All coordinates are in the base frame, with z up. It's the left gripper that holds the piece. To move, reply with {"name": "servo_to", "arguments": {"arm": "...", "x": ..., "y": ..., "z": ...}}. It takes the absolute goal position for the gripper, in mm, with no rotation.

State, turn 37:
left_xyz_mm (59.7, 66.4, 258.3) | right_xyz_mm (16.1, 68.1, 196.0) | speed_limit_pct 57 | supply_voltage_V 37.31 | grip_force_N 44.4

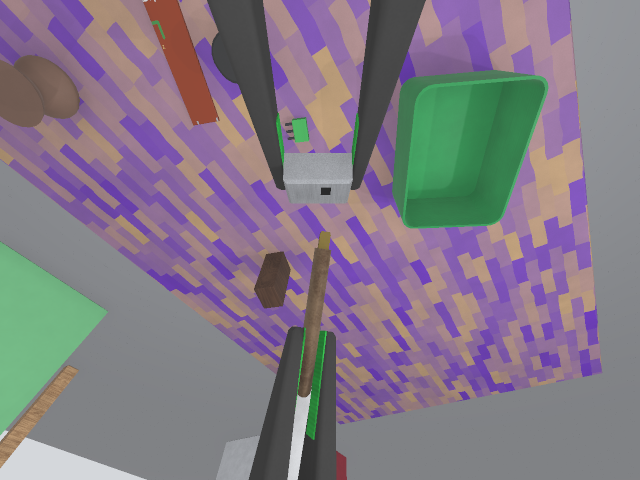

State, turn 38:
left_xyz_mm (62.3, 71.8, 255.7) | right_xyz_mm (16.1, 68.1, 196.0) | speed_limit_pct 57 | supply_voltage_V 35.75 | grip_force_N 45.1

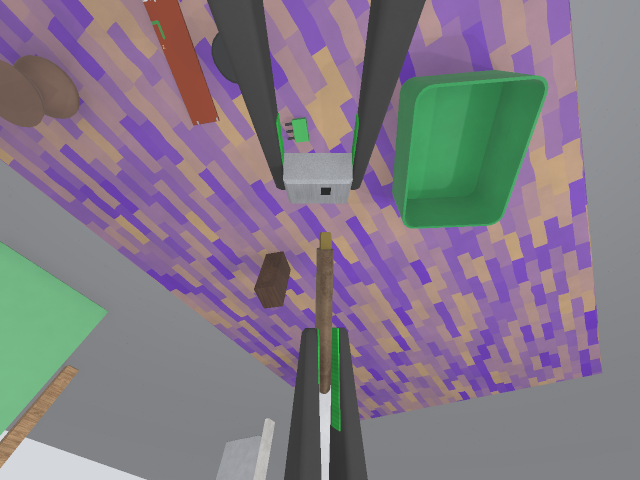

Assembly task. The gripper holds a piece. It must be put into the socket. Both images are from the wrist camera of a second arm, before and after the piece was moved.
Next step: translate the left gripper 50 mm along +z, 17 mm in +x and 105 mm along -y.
{"name": "servo_to", "arguments": {"arm": "left", "x": 79.3, "y": -33.2, "z": 305.7}}
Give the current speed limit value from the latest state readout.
57%
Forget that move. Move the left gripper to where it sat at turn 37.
{"name": "servo_to", "arguments": {"arm": "left", "x": 59.7, "y": 66.4, "z": 258.3}}
